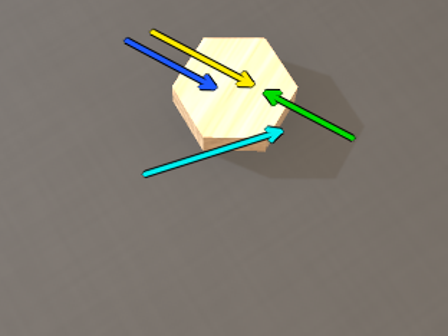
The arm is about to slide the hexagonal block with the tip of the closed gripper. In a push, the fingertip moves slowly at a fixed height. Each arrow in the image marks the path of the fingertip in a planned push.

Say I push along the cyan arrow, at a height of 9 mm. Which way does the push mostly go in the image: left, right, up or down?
right

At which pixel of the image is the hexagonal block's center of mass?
(234, 94)

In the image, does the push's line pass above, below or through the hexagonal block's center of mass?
Below it

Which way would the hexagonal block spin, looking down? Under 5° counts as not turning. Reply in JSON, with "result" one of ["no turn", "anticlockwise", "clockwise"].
{"result": "anticlockwise"}
